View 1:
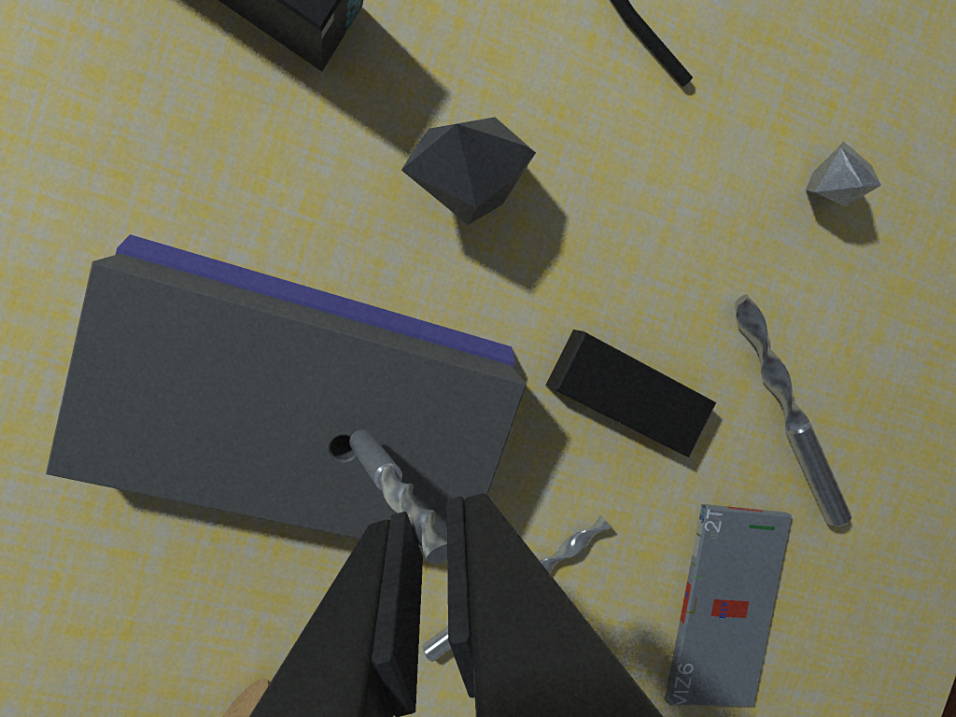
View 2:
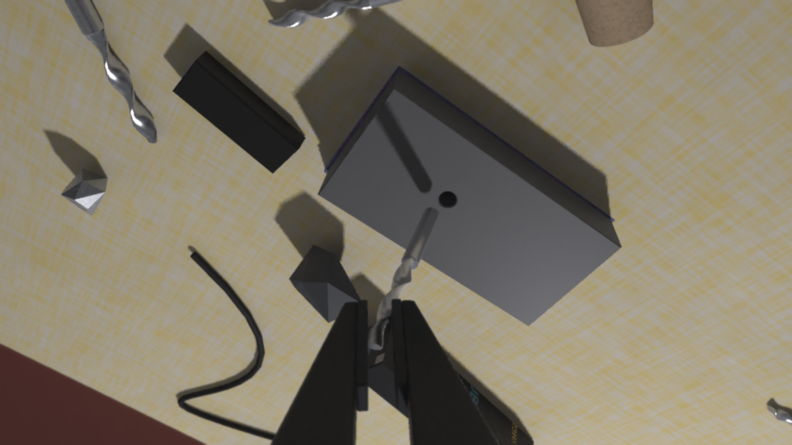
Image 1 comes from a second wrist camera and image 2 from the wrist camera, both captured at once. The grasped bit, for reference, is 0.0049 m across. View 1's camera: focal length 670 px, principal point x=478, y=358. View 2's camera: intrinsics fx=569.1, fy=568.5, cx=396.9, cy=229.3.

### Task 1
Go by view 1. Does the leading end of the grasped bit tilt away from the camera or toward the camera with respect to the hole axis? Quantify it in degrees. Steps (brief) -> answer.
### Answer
Leading end at x=361, y=440
50 mm back along its center line: x=428, y=532
If it were straight, that would be at x=365, y=575
The difference has a component of 35.6 px toward the camera
At about 6.67 px/mm, that's 35.6 / 6.67 = 5.3 mm
Its back end leans asin(5.3 / 50) = 6° that way, so its leading end points away from the camera
=> 6° away

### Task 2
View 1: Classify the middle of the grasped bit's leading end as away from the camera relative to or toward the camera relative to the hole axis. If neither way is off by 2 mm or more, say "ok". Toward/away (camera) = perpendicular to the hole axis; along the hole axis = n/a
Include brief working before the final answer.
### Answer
View 1: leading end at x=361, y=440, hole at x=343, y=448
View 2: leading end at x=432, y=213, hole at x=447, y=199
Let g be the gap along the axis, d the offset away from view 1's camera, and s the offset to the right in view 1
s ≈ 3.6 mm
In view 1 it looks -1.6 mm out along the axis: 0.37 g + 0.93 d - 0.03 s = -1.6
In view 2 it looks 4.5 mm out along the axis: 0.5 g - 0.82 d - 0.27 s = 4.5
Solving: g = 5.0 mm, d = -3.6 mm
=> Toward

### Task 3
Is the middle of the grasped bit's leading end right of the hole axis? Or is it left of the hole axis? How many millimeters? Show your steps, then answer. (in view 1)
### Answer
Leading end at x=361, y=440, hole at x=343, y=448
Gap along the axis ≈ 5.0 mm
Pushed straight in, it lands at x=360, y=432
Its miss has a component of 17.1 px right
Scale that way ≈ 4.79 px/mm
Offset = 17.1 / 4.79 = 3.6 mm
=> 3.6 mm right

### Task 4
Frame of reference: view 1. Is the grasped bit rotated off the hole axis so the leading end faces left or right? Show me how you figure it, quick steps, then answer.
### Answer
Leading end at x=361, y=440
50 mm back along its center line: x=428, y=532
If it were straight, that would be at x=365, y=575
The difference has a component of 62.8 px right
At about 7.46 px/mm, that's 62.8 / 7.46 = 8.4 mm
Its back end leans asin(8.4 / 50) = 10° that way, so its leading end points left
=> Left

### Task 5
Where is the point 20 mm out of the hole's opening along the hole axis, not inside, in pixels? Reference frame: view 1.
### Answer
x=342, y=488

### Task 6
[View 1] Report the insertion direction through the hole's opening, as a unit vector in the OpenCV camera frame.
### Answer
[-0.18, -0.24, 0.95]

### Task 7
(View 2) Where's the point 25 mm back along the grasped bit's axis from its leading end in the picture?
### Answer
x=409, y=262

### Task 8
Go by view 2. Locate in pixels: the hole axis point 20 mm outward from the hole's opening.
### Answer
x=445, y=234

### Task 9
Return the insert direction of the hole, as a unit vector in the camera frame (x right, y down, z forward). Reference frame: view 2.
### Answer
[0.10, -0.54, 0.83]

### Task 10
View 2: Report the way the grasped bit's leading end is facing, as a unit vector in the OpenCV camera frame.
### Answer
[0.29, -0.56, 0.77]

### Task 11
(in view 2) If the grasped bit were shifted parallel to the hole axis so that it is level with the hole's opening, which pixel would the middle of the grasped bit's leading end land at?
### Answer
x=432, y=205
